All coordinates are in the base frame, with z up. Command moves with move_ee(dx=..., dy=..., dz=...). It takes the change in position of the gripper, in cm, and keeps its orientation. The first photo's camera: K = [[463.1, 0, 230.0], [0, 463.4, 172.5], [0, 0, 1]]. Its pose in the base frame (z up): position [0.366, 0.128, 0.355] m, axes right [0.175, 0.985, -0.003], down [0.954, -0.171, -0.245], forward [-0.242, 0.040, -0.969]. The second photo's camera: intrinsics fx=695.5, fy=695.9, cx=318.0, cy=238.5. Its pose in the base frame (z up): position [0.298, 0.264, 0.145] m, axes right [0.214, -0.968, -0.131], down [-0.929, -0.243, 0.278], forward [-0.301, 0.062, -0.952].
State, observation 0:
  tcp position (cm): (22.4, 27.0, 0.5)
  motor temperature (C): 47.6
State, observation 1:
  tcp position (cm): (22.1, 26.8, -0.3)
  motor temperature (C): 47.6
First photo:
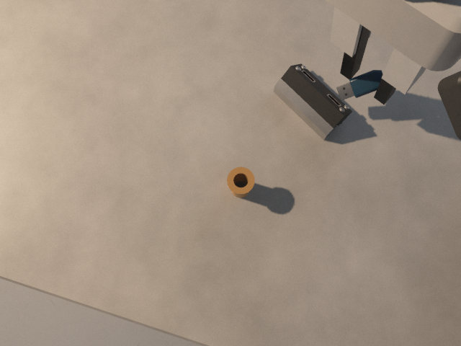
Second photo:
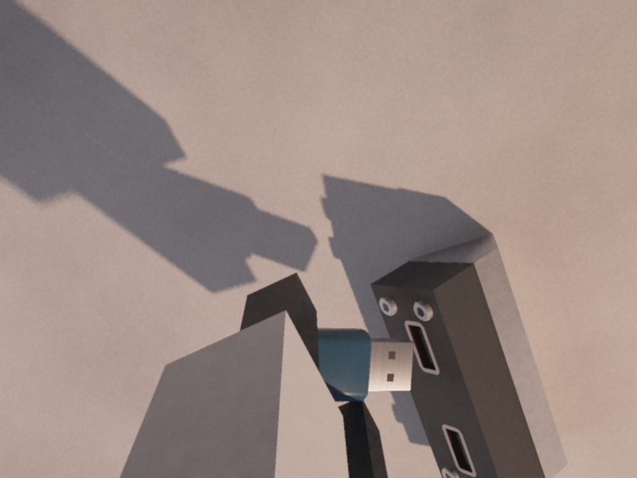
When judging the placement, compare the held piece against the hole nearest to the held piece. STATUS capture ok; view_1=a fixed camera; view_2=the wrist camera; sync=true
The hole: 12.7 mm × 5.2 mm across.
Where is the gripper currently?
(22.1, 26.8, -0.3)

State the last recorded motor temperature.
47.6 C
